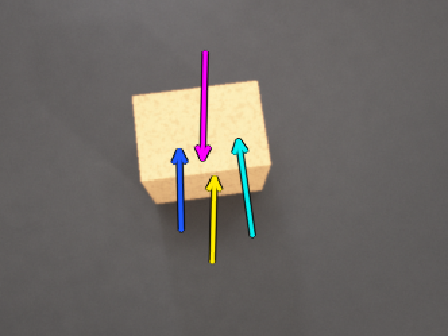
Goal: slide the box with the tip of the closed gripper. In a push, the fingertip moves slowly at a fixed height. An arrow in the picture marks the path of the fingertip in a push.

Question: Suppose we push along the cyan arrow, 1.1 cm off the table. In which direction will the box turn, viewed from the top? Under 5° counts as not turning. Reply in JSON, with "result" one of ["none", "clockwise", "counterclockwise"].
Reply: {"result": "counterclockwise"}
